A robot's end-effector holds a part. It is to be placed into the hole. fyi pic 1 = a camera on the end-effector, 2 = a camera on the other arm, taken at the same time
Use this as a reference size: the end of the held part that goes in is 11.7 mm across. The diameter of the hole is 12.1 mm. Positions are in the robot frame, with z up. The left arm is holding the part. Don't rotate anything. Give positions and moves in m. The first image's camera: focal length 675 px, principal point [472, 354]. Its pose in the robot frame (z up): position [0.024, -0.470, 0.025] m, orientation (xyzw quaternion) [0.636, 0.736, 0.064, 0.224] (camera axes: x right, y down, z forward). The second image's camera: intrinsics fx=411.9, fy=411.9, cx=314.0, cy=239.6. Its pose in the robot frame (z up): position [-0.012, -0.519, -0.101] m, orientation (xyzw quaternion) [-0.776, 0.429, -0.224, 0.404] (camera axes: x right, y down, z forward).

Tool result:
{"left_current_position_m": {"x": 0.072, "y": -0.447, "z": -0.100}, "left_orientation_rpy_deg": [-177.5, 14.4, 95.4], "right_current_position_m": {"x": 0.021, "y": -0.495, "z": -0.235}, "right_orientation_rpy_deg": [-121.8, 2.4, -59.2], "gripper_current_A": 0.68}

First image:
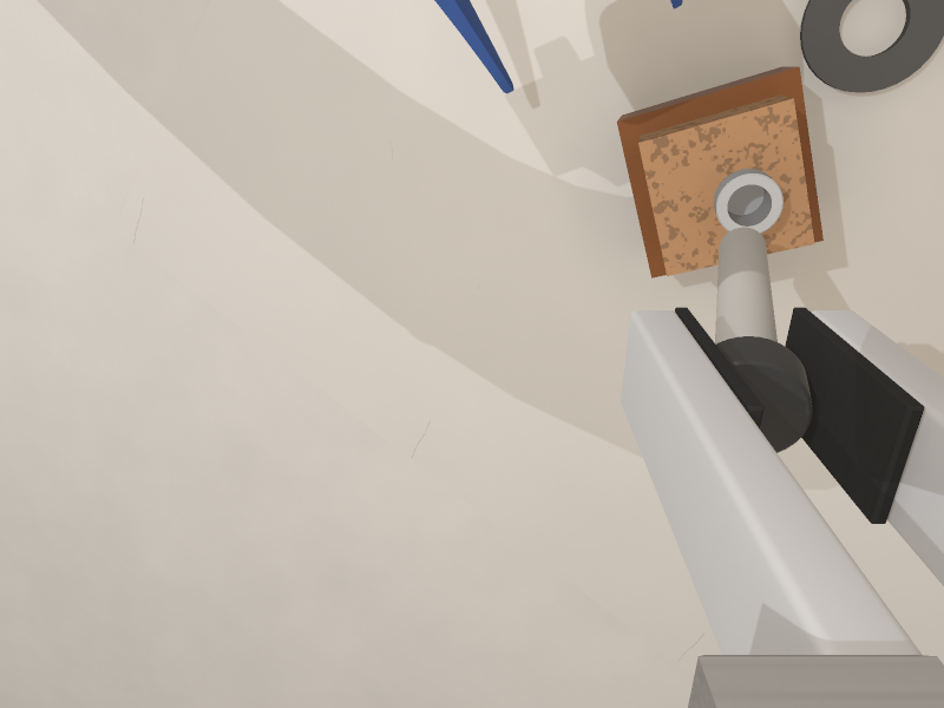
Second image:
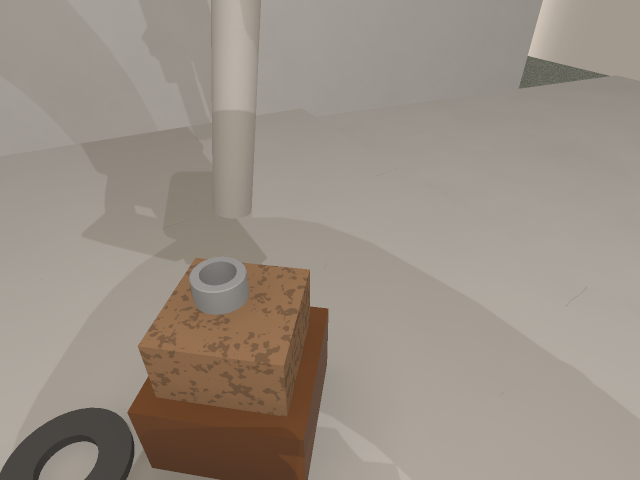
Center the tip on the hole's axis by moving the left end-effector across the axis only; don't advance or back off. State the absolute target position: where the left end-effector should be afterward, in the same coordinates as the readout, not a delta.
{"x": 0.064, "y": -0.445, "z": -0.100}
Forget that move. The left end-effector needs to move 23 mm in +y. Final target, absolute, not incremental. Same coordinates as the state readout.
{"x": 0.072, "y": -0.424, "z": -0.100}
